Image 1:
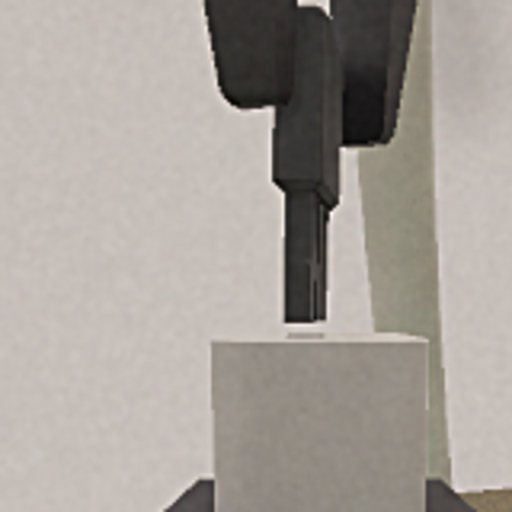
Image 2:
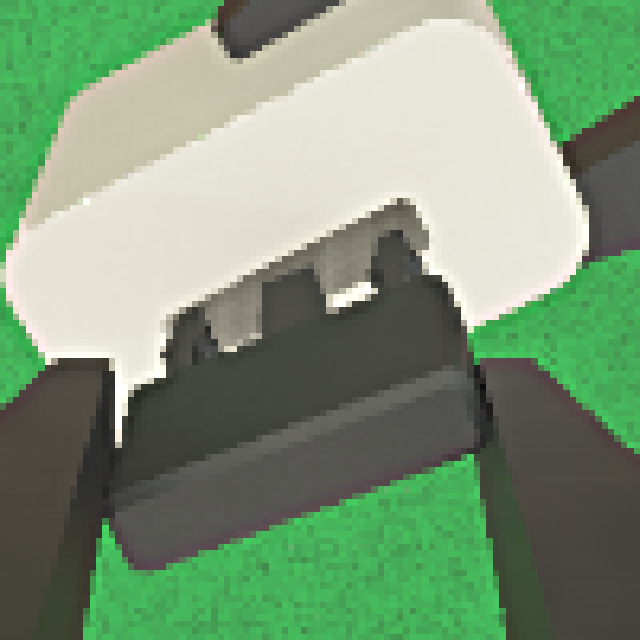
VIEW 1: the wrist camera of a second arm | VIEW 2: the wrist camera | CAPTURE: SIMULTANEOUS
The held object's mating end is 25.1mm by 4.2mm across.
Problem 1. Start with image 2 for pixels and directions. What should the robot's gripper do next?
Turn the held object 6° counterclockwise, as seen from its tail end. Then guide it straight in.
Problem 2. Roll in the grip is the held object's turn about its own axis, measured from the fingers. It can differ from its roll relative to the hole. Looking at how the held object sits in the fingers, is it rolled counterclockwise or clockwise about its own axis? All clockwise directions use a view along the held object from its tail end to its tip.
counterclockwise
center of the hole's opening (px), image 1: [305, 335]
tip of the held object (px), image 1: [305, 322]
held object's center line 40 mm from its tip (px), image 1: [312, 37]
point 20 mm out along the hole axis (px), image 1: [305, 199]
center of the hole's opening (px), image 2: [295, 283]
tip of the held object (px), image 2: [295, 291]
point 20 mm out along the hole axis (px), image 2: [296, 369]
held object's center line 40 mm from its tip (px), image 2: [294, 478]
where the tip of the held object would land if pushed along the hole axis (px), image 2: [295, 283]
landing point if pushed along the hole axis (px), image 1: [305, 335]
